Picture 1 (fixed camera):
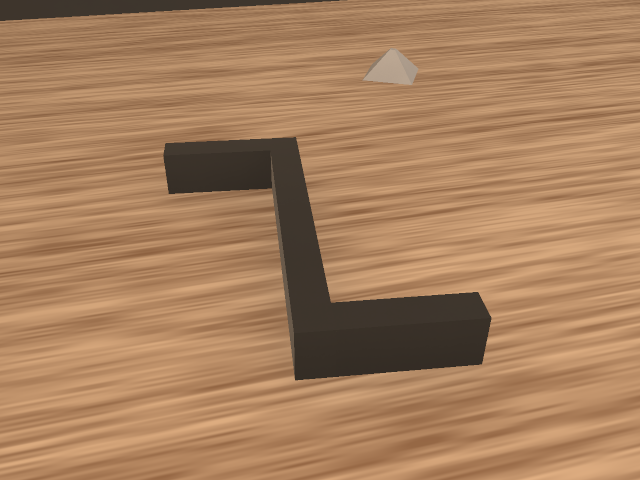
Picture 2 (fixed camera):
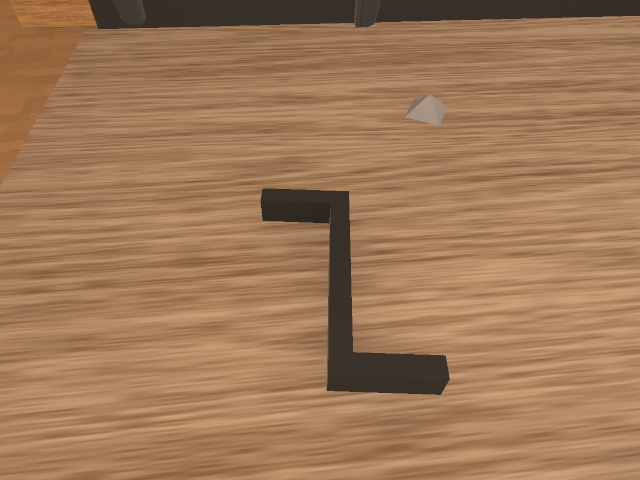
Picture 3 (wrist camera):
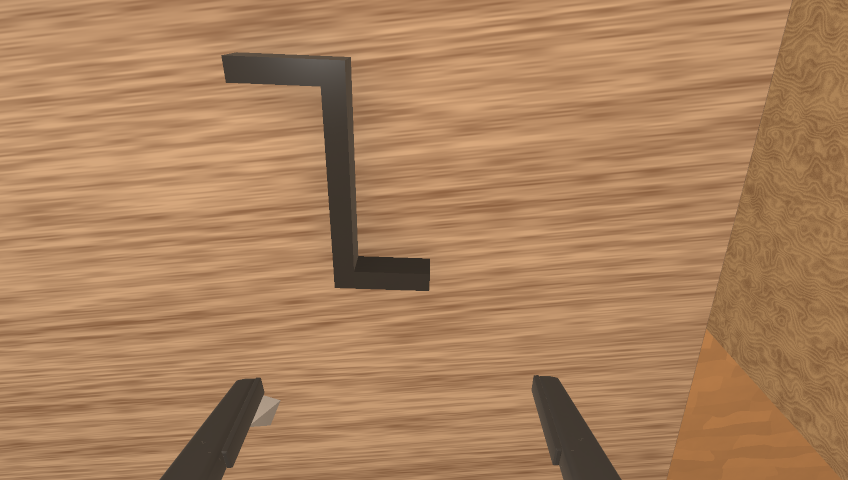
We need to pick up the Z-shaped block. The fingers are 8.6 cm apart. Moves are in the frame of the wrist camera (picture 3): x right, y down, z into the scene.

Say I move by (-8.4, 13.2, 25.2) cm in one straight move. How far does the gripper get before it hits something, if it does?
All the way
